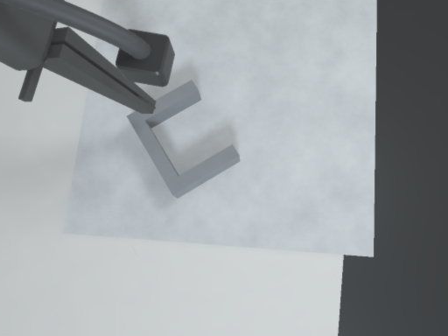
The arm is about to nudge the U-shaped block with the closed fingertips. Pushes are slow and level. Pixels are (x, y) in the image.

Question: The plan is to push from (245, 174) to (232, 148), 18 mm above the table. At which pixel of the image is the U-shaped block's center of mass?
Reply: (176, 143)

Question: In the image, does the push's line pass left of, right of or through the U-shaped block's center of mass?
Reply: Right of it

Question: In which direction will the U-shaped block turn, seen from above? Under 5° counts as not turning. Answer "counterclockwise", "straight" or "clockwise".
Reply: counterclockwise
